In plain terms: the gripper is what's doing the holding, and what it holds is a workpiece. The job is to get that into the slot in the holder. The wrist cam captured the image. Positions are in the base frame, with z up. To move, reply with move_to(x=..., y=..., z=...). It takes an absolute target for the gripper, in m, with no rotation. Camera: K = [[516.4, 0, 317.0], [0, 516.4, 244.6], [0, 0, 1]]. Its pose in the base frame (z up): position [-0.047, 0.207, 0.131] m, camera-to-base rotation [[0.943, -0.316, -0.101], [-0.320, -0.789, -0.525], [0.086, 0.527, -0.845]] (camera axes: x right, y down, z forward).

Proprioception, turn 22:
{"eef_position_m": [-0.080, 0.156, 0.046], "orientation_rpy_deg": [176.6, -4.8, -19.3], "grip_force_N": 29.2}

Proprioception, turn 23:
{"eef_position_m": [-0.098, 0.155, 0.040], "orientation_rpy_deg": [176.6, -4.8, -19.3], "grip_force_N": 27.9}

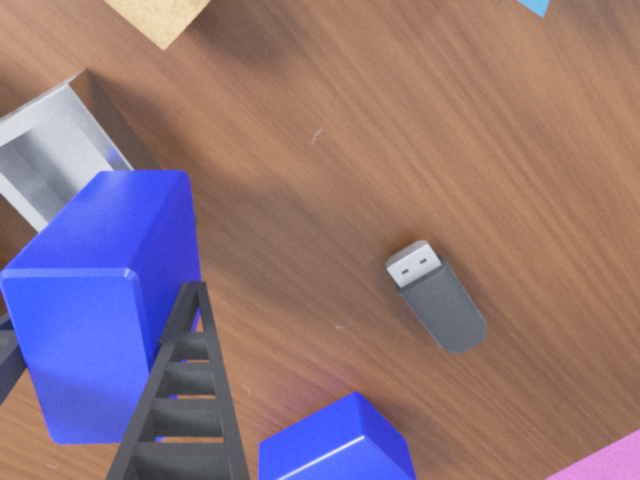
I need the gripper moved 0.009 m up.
move_to(x=-0.098, y=0.155, z=0.049)

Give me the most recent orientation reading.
[176.6, -4.8, -19.3]

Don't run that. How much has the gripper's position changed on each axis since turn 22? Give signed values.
[-0.018, -0.001, -0.006]
